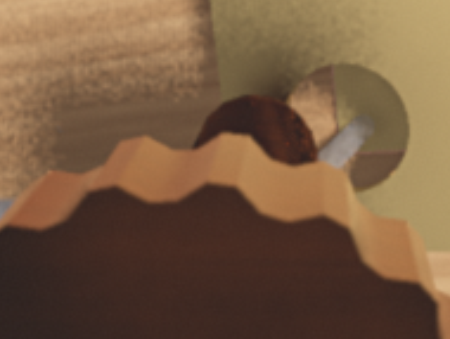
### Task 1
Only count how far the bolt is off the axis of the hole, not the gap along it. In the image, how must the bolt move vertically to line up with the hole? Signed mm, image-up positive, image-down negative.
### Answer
+4 mm

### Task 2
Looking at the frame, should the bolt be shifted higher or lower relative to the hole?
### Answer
Higher

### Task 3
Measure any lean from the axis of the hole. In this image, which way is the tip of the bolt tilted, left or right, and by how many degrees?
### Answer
Left, 14 degrees

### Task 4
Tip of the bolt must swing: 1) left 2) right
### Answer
2

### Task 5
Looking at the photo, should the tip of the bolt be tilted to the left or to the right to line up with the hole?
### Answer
To the right.

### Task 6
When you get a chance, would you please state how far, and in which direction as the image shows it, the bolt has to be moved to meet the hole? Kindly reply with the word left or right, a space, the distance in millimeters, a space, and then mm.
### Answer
right 13 mm

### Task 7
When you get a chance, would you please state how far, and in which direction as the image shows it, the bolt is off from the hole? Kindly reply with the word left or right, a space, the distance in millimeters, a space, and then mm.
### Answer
left 13 mm

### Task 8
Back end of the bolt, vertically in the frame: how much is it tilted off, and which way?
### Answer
2°, up

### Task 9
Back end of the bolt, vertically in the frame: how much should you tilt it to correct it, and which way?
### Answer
2°, down

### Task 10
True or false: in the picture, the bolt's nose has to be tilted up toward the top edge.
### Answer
True
